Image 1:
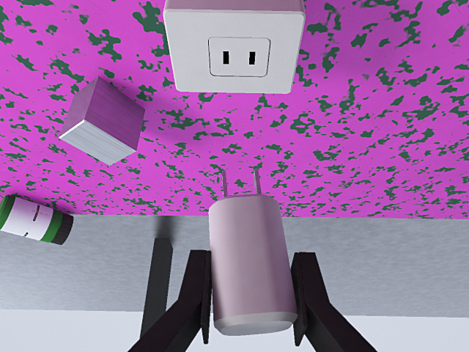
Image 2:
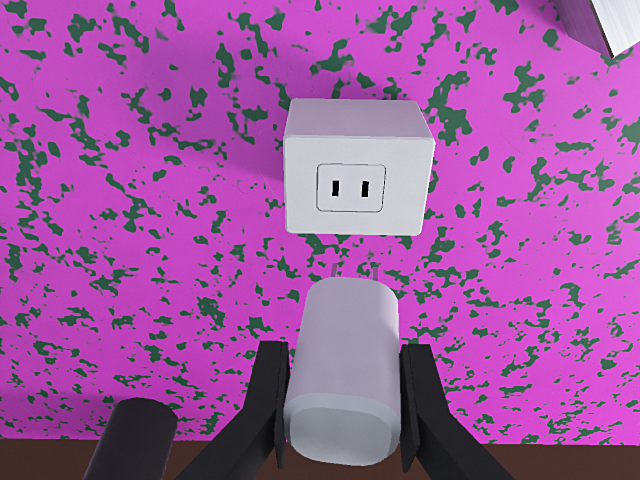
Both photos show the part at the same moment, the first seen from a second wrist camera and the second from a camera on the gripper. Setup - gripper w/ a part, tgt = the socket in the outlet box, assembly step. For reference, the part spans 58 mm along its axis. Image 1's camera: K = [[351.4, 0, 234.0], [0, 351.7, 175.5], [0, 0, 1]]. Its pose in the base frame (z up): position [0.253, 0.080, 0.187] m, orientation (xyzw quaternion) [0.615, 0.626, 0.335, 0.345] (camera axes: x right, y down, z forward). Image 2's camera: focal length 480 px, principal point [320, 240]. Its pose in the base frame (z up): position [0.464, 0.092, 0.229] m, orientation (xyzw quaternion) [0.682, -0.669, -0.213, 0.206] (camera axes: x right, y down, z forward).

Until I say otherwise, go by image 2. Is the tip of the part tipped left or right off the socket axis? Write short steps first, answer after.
Tip at [354, 272]
50 mm back along its center line: [342, 408]
If it were straight, that would be at [364, 408]
The difference has a component of 21.9 px left
At about 4.36 px/mm, that's 21.9 / 4.36 = 5.0 mm
Its back end leans asin(5.0 / 50) = 6° that way, so its tip points right
Final answer: right

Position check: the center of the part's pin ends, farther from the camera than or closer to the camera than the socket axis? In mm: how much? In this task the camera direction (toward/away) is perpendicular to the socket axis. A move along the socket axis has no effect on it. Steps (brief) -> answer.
Image 2: tip at [354, 272], socket at [350, 188]
Image 1: tip at [239, 173], socket at [239, 58]
Let g be the gap along the axis, d the offset away from image 2's camera, and s the offset to the right in image 2
s ≈ -0.7 mm
In image 2 it looks 26.2 mm out along the axis: 0.48 g + 0.88 d = 26.2
In image 1 it looks 43.6 mm out along the axis: 0.63 g - 0.77 d + 0.09 s = 43.6
Solving: g = 63.4 mm, d = -4.8 mm
Final answer: 4.8 mm closer
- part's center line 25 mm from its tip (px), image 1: [245, 231]
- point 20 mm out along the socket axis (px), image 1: [238, 87]
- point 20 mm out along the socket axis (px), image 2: [352, 212]
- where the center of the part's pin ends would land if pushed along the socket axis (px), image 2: [348, 179]
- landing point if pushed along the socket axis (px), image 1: [241, 65]
